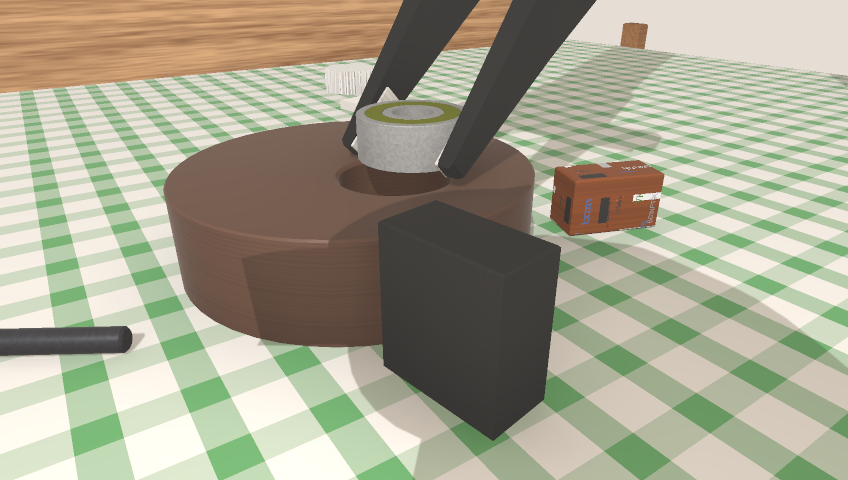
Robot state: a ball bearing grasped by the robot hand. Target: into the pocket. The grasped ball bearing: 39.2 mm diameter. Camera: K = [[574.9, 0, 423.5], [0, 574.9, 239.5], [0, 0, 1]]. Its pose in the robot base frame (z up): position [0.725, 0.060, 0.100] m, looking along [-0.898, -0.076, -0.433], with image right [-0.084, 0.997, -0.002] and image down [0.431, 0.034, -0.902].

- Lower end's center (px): x=413, y=154
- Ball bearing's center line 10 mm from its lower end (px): x=413, y=126
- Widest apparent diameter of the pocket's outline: 114 px
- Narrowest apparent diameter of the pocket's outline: 38 px
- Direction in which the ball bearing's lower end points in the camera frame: [0.00, 0.90, 0.44]
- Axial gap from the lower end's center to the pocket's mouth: 5.0 mm
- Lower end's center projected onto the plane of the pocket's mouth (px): x=413, y=168

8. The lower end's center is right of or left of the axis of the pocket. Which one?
Right

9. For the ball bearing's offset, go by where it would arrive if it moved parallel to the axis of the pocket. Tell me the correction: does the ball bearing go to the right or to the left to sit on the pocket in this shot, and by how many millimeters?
To the left, 6.5 millimeters

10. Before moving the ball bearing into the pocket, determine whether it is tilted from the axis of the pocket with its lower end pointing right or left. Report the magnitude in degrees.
Right, 0.1°

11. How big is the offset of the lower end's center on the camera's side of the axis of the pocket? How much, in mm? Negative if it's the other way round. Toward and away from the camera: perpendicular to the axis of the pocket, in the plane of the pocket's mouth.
-6.2

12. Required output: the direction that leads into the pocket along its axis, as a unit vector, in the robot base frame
[0.00, 0.00, -1.00]

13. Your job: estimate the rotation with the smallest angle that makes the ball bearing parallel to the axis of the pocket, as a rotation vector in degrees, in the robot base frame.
[0, 0, 0]

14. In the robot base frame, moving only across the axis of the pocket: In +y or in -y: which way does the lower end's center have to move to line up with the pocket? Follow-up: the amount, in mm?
-y, 5.7 mm

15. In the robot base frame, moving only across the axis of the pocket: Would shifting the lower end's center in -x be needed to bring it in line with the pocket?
No
